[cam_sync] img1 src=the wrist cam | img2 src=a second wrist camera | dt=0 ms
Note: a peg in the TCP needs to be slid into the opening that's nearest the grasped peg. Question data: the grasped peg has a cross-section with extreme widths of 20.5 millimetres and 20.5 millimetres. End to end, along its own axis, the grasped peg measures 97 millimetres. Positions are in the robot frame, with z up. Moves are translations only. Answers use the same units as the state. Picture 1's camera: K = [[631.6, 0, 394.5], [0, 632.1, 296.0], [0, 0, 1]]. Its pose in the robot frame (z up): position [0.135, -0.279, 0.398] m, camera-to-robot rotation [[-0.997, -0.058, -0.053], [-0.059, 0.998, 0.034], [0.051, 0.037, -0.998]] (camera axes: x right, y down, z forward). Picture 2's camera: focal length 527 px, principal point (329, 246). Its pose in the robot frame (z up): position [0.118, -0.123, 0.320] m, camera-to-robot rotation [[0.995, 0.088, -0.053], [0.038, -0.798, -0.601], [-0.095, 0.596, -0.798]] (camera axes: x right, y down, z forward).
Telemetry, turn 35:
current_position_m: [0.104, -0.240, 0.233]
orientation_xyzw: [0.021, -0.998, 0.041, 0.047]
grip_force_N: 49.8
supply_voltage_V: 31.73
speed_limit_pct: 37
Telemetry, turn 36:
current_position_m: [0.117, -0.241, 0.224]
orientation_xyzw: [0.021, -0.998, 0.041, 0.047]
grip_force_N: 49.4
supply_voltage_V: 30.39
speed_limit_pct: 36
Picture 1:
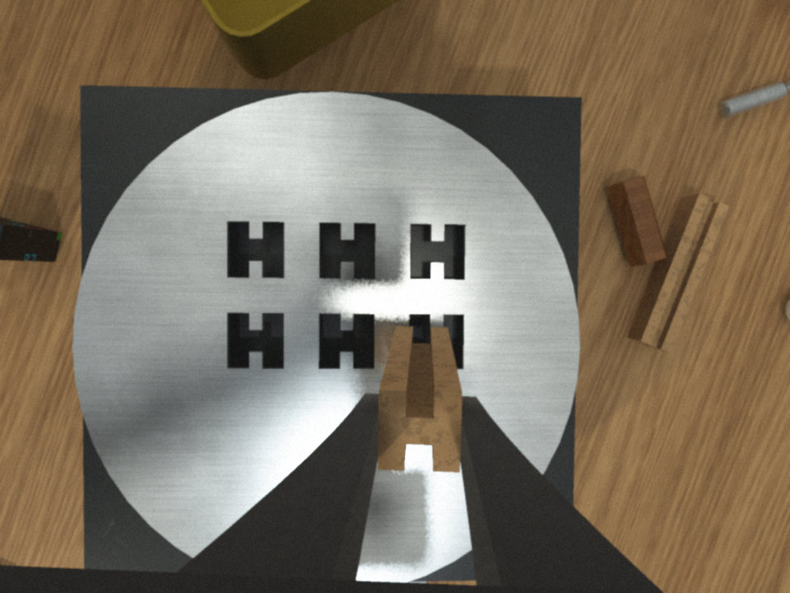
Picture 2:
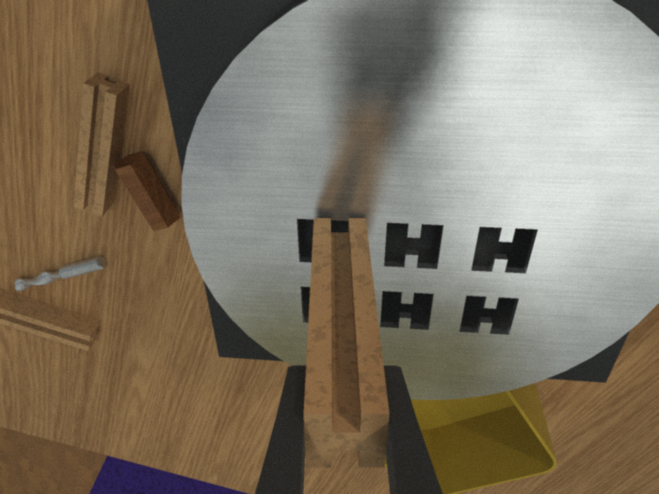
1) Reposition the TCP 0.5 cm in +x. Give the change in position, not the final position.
[0.005, 0.000, 0.000]

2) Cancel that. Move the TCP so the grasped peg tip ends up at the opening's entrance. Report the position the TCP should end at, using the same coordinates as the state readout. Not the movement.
[0.111, -0.245, 0.221]

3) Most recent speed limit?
36%
